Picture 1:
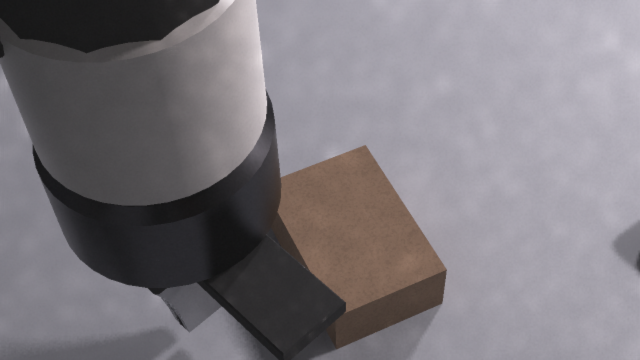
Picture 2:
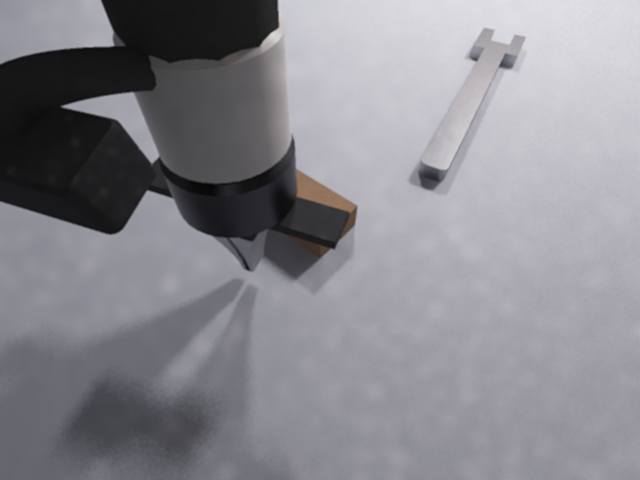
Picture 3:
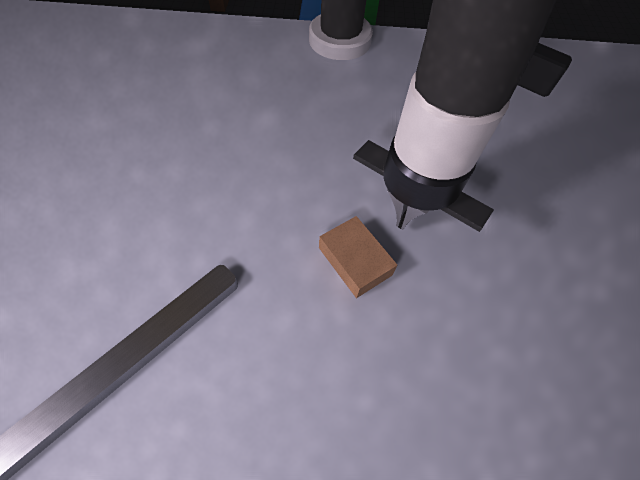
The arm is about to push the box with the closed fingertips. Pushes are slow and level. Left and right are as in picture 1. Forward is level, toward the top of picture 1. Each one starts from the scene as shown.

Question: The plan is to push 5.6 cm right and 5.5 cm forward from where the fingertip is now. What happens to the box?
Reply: It slides, and turns clockwise by about 55° (seen from above).

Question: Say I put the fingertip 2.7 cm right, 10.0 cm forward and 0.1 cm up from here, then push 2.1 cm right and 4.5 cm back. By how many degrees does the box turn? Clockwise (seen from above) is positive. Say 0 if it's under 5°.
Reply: 0
